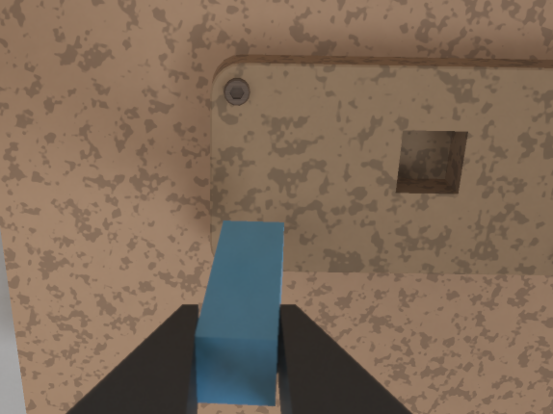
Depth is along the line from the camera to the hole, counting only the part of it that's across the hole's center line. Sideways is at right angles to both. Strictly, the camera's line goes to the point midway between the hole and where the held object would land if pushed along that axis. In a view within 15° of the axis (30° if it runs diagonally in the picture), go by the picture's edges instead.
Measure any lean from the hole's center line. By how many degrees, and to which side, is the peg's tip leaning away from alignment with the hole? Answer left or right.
5 degrees, right

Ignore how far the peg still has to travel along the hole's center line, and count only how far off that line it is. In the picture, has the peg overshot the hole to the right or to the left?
It has overshot to the left.

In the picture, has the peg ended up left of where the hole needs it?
Yes
